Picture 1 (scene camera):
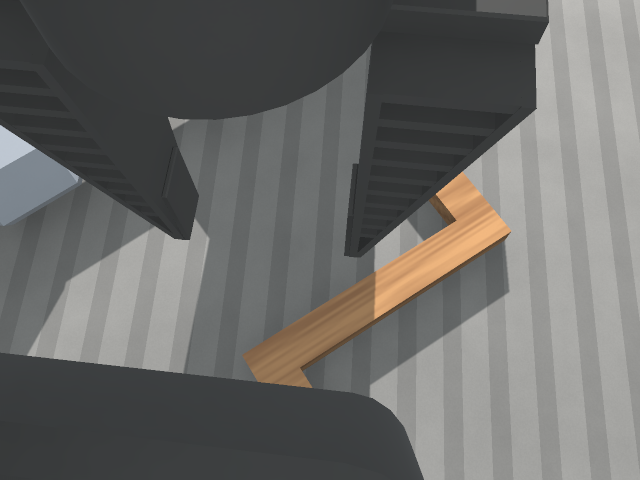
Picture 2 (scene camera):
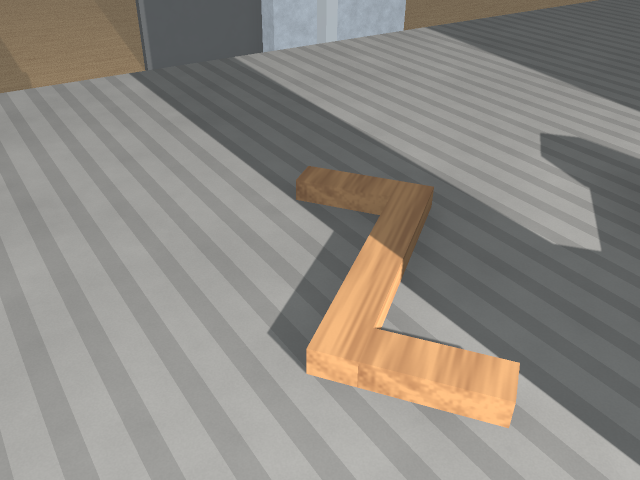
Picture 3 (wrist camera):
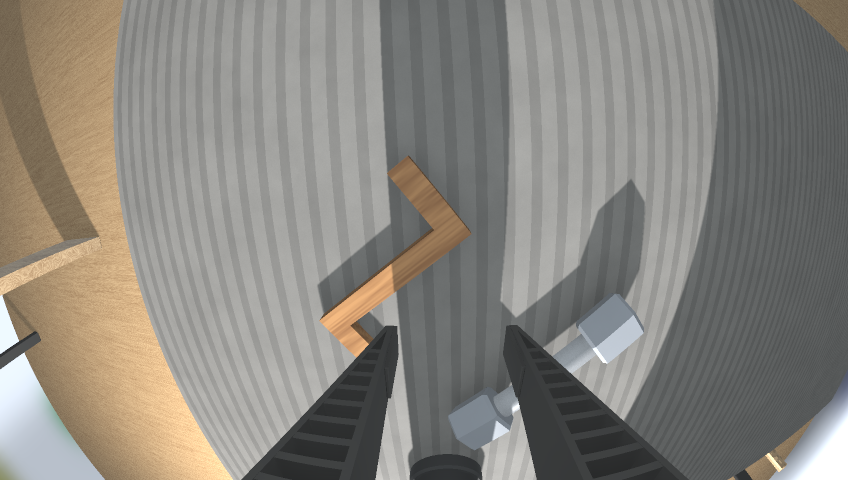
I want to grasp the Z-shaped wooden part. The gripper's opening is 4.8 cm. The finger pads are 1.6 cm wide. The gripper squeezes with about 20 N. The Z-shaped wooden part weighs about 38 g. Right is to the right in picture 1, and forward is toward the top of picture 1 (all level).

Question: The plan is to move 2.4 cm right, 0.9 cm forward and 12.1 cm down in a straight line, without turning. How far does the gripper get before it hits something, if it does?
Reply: About 11.2 cm
